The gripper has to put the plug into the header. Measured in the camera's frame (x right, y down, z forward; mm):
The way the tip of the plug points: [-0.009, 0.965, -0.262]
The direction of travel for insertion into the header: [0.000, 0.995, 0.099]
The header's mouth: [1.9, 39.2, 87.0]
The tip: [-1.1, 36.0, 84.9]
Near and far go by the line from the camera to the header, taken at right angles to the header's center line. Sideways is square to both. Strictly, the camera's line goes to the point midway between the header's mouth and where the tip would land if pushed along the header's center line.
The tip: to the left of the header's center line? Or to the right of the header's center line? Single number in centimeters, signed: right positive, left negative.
-0.30
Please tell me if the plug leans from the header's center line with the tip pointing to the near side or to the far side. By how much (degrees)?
21 degrees to the near side
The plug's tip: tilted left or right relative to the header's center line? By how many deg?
0 degrees
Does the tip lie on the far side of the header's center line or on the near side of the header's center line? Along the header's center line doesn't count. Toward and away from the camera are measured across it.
Near side
